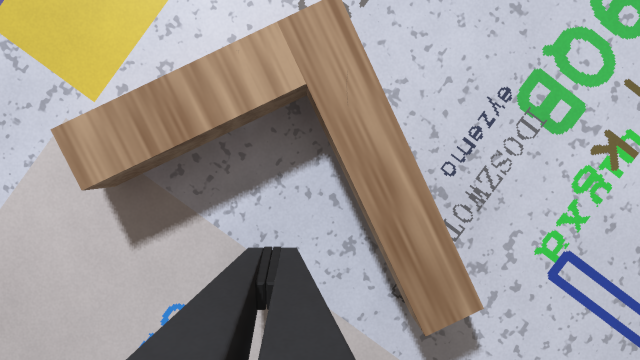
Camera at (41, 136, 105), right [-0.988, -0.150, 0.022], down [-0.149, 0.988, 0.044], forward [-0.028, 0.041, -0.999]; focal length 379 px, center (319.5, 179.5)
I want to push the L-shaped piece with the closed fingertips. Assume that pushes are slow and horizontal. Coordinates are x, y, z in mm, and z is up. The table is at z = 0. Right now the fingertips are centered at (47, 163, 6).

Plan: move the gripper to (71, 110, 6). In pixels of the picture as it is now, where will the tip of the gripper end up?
(211, 44)

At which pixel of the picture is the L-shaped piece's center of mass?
(300, 144)

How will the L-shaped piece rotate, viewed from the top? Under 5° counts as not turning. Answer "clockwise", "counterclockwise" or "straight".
clockwise
